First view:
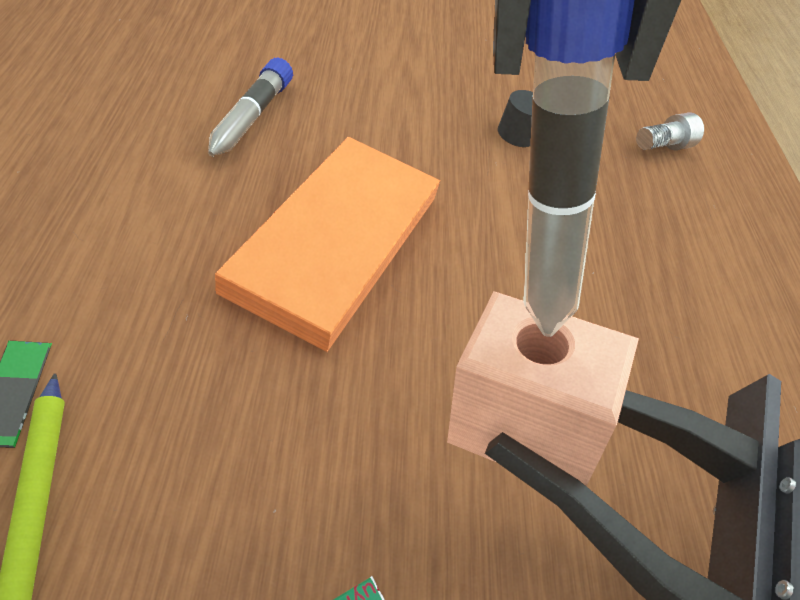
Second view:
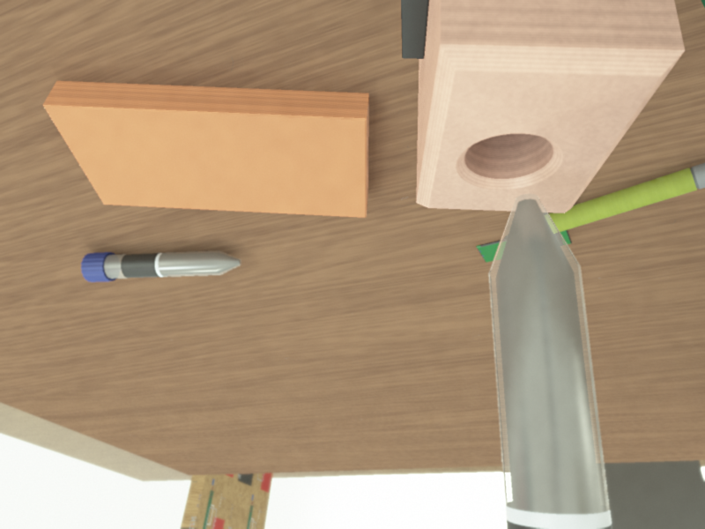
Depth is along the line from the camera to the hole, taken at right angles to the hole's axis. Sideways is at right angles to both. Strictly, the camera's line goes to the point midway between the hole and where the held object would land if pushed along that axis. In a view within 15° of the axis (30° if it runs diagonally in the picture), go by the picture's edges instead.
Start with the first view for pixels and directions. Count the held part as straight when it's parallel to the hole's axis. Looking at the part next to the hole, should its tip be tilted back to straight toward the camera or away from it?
Its tip should be tilted back toward the camera.
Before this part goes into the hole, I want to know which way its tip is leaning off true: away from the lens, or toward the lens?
Away from the lens
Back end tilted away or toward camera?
toward
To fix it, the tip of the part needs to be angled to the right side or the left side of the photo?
It needs to be angled to the left side.
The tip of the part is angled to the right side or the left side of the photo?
It is angled to the right side.
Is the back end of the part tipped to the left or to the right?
left
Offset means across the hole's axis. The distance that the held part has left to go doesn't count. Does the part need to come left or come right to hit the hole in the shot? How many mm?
Left, 0.6 mm
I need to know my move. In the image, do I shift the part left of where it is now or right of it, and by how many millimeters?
Left of it, 0.6 mm
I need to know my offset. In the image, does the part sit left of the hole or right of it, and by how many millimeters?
Right of it, 0.6 mm
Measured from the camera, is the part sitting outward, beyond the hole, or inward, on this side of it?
Inward
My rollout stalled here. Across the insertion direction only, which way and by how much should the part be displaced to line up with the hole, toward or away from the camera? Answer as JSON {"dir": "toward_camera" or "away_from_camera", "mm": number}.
{"dir": "away_from_camera", "mm": 2.5}
